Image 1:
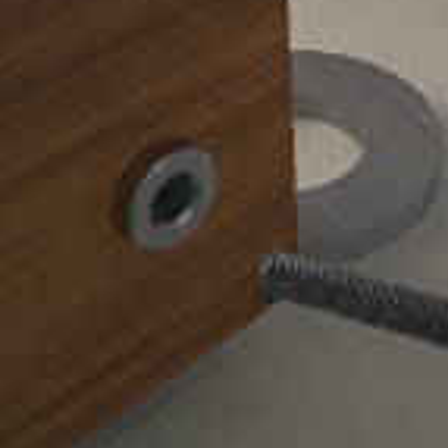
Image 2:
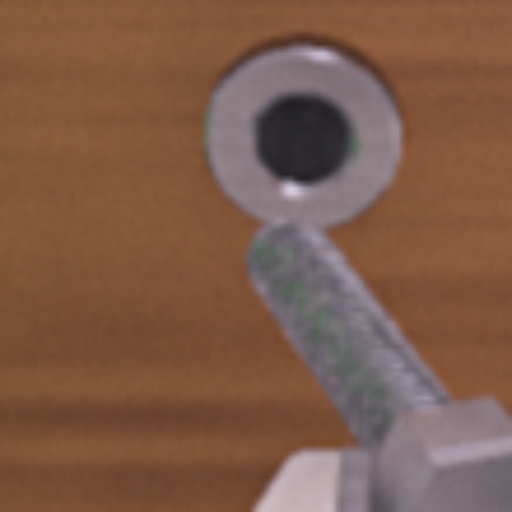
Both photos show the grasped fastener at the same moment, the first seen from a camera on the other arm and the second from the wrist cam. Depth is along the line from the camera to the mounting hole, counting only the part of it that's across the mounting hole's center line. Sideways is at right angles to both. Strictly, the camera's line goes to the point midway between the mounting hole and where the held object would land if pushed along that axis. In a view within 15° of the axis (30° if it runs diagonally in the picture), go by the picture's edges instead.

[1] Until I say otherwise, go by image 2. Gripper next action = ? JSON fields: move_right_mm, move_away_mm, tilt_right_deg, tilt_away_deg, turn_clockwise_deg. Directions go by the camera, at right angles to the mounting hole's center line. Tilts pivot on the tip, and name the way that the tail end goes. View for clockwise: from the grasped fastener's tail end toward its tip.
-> {"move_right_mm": -0.2, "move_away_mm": -0.8, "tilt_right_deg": -18, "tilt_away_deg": 6, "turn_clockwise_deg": 0}
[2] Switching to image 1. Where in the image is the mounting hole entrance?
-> (175, 201)
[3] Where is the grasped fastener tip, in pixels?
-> (269, 271)
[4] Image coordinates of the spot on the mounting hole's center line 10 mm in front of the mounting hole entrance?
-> (226, 237)
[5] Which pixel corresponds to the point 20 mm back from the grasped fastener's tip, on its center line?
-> (417, 314)
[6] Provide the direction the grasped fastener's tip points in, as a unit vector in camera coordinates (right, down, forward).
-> [-0.90, -0.21, 0.39]
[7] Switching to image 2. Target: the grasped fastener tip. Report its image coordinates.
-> (286, 255)
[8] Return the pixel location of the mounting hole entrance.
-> (301, 143)
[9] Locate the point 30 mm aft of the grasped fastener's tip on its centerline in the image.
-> (425, 450)
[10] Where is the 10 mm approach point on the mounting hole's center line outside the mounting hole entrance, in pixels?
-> (293, 197)
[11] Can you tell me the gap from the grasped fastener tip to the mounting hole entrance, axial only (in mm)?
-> 17.7 mm
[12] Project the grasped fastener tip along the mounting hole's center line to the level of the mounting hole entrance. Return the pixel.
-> (302, 154)
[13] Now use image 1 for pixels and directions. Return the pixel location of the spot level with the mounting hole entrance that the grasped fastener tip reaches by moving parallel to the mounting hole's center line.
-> (175, 206)
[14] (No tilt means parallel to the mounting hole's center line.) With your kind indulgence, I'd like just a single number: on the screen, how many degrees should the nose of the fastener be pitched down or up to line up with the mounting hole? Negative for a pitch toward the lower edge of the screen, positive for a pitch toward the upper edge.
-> +17°
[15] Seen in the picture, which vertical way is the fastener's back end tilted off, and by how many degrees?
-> Up, 17°
